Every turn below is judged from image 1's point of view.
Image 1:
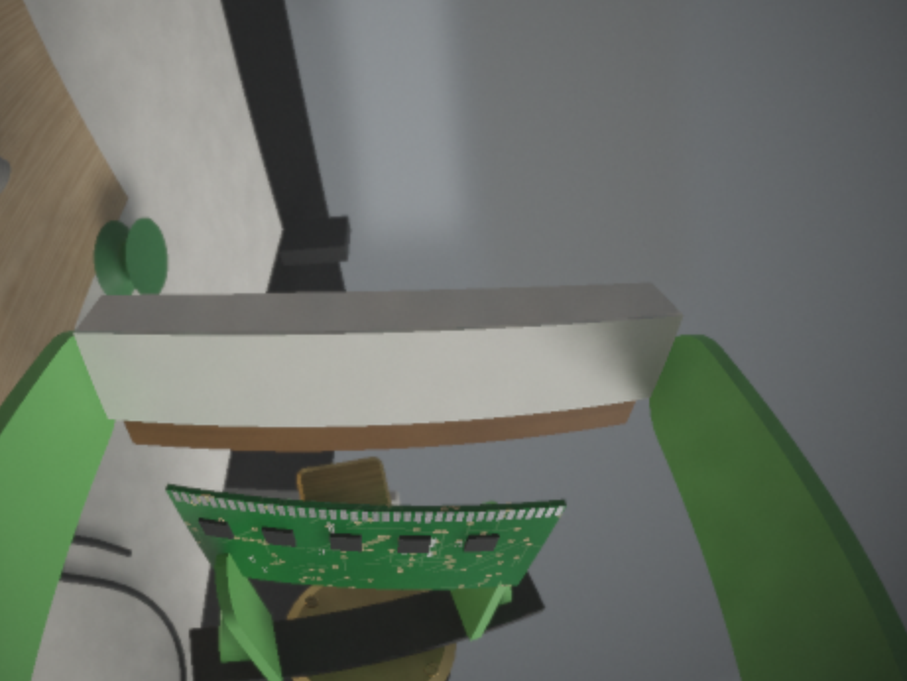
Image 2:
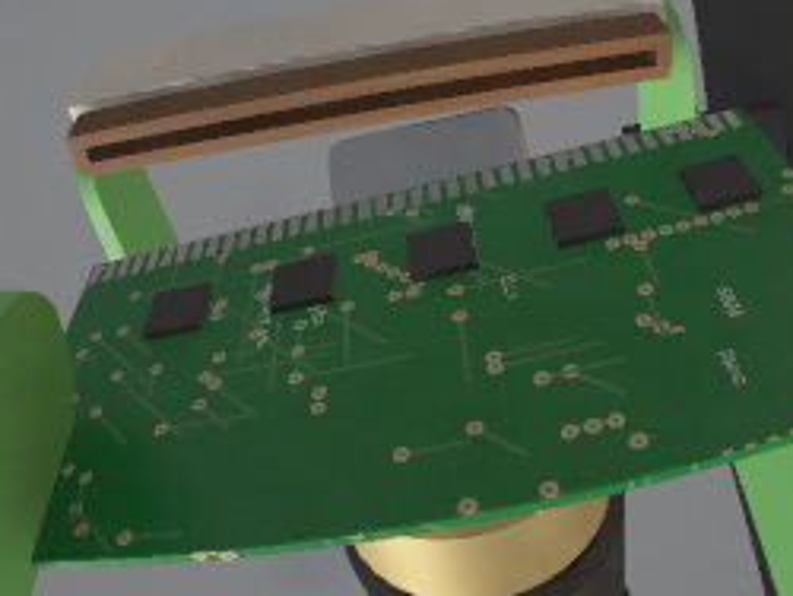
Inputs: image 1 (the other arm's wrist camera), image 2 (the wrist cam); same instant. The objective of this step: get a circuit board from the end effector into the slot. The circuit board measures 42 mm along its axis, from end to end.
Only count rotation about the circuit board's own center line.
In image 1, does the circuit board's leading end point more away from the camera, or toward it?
Toward

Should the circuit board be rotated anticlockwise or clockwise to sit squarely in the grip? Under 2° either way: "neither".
Anticlockwise
